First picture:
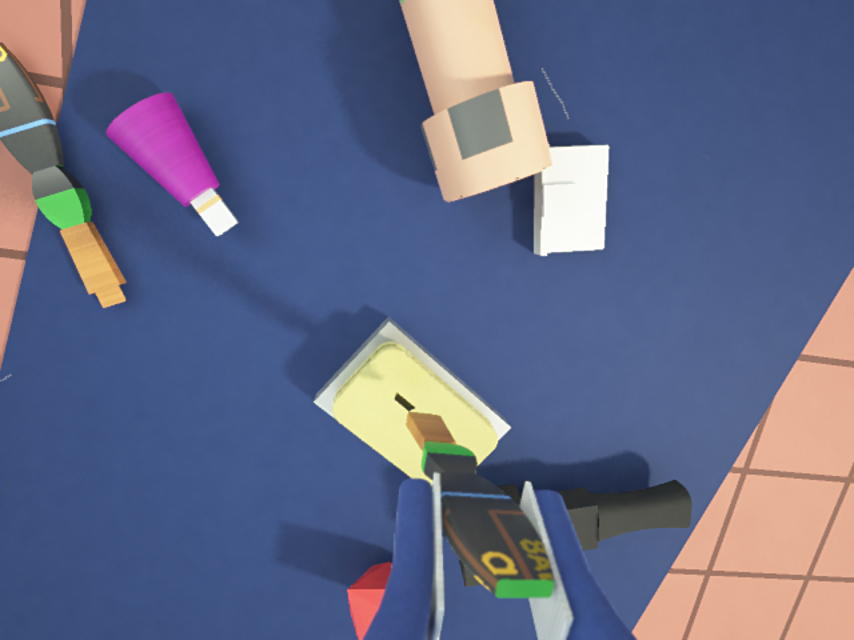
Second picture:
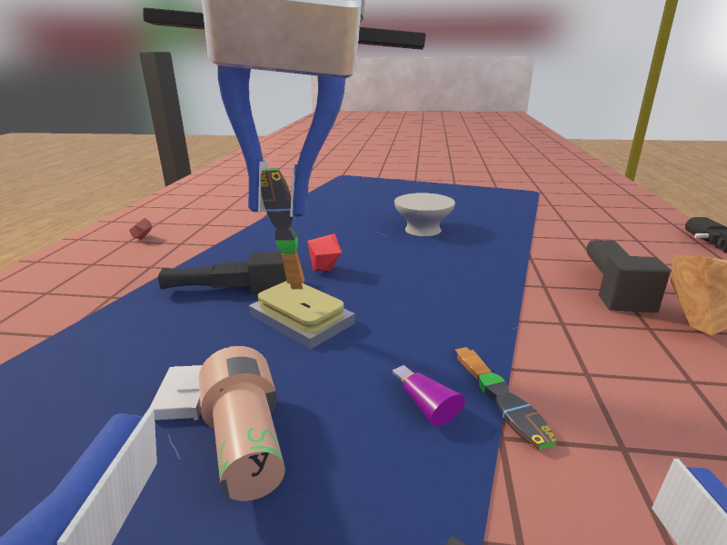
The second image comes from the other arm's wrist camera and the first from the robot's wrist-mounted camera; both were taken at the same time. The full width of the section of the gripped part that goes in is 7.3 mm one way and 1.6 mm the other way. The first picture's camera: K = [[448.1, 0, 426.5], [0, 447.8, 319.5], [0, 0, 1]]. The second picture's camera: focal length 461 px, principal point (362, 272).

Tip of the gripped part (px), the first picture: (419, 414)
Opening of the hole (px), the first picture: (403, 402)
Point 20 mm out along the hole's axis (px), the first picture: (408, 432)
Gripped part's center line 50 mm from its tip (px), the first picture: (471, 499)
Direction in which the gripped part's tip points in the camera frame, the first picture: [-0.21, -0.11, 0.97]
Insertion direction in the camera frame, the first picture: [-0.11, -0.25, 0.96]
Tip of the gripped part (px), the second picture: (297, 288)
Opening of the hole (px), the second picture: (305, 305)
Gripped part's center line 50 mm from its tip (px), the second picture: (280, 212)
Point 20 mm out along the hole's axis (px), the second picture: (303, 275)
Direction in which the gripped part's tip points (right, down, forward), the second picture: [0.11, 0.83, 0.54]
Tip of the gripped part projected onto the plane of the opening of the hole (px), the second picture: (298, 306)
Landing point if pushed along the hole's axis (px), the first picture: (416, 397)
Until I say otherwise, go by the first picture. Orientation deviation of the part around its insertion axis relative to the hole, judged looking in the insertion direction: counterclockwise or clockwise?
counterclockwise
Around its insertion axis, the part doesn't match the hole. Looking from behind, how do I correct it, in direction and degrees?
Clockwise by 32.4°
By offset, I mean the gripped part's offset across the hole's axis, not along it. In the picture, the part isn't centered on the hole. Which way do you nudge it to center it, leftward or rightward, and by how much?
Leftward, 4 mm
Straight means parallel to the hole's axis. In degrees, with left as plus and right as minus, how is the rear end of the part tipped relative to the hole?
-7.0°
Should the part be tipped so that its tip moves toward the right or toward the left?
Its tip should move toward the right.
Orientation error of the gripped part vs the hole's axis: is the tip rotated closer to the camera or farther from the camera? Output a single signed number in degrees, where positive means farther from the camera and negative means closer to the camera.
+6.5
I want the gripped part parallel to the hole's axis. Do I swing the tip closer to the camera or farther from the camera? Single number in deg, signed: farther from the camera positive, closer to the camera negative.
-6.5
